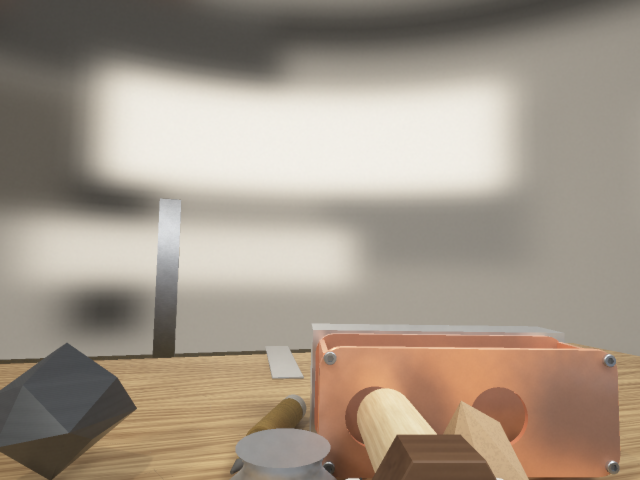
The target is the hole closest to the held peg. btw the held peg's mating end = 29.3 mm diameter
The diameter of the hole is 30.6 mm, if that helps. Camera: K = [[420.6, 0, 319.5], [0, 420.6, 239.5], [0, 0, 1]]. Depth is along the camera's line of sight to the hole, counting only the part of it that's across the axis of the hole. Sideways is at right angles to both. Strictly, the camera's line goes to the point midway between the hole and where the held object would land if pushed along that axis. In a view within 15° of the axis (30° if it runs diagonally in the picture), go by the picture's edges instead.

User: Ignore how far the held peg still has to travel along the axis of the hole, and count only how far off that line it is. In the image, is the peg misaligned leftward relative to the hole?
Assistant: No
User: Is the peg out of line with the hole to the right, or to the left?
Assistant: right
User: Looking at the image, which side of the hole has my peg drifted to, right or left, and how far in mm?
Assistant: Right, 5 mm
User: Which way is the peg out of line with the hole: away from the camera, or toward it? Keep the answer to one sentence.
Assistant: It is out of line away from the camera.
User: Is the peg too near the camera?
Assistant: No
